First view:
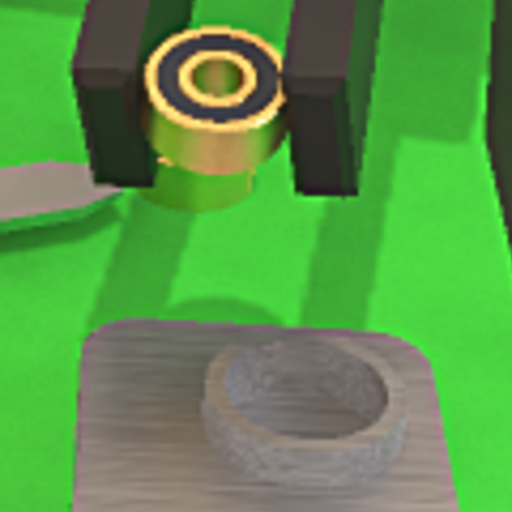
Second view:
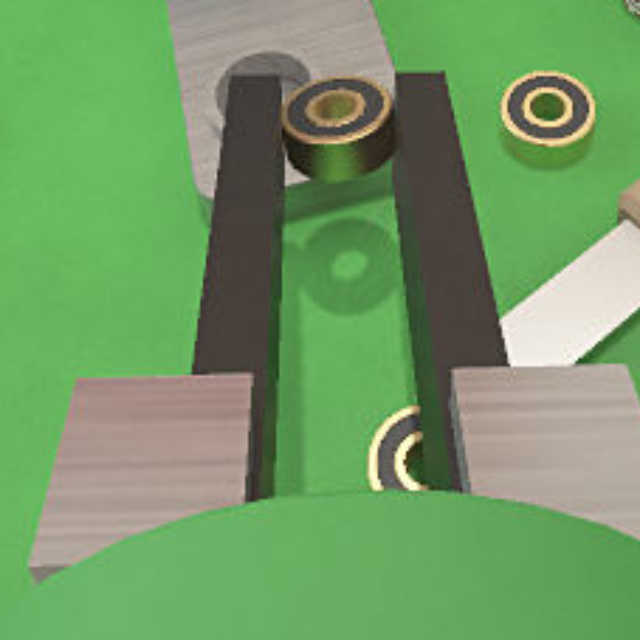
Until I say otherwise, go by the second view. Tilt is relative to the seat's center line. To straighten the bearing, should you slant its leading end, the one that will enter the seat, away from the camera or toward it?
away

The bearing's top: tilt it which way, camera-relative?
Toward the camera.

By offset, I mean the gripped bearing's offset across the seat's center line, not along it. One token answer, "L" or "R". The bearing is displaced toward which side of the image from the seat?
R

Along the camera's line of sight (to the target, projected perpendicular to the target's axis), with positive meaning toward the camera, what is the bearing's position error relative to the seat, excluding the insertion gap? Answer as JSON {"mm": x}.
{"mm": 31.9}

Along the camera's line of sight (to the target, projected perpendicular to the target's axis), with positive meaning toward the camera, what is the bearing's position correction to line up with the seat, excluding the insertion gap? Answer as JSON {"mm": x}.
{"mm": -31.9}
